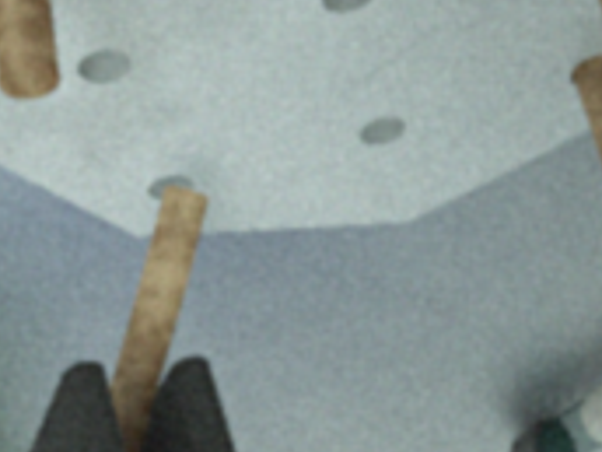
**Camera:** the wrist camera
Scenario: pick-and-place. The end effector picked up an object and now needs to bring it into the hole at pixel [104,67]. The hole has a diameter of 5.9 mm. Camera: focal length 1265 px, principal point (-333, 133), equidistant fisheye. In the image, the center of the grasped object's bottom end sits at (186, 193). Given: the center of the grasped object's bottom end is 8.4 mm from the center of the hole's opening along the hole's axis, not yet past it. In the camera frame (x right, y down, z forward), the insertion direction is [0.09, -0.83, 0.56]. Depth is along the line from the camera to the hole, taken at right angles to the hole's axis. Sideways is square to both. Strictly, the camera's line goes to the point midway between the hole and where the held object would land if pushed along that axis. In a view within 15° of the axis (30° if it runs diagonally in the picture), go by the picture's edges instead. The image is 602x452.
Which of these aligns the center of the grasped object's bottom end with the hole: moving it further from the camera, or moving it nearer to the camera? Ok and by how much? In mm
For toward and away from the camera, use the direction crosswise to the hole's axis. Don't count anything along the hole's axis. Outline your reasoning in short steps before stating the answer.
Tip at (186, 193), hole at (104, 67)
Gap along the axis ≈ 8.4 mm
Pushed straight in, it lands at (176, 130)
Its miss has a component of 74.3 px further from the camera
Scale that way ≈ 5.24 px/mm
Offset = 74.3 / 5.24 = 14.2 mm
Final answer: nearer, 14.2 mm
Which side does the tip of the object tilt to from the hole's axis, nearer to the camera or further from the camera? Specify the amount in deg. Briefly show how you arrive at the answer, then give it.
If it were straight, the object would be seen about 59° from end-on
It's seen about 77° from end-on
Its tail end leans 77 - 59 = 18° further from the camera, so its tip points nearer to the camera
Final answer: nearer, 18 degrees
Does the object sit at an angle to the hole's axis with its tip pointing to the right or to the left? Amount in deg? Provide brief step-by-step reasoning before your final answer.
Tip at (186, 193)
20 mm back along its center line: (139, 369)
If it were straight, that would be at (208, 360)
The difference has a component of 70.4 px to the left
At about 9.32 px/mm, that's 70.4 / 9.32 = 7.6 mm
Its tail end leans asin(7.6 / 20) = 22° that way, so its tip points to the right
Final answer: right, 22 degrees
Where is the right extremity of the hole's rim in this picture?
(131, 62)
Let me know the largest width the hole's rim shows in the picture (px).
55 px
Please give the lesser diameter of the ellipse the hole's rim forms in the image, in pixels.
33 px
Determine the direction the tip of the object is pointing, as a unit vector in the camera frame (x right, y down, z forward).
[0.32, -0.94, 0.15]
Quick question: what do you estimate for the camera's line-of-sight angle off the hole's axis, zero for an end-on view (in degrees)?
53 degrees
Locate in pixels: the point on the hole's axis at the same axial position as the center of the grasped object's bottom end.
(113, 132)
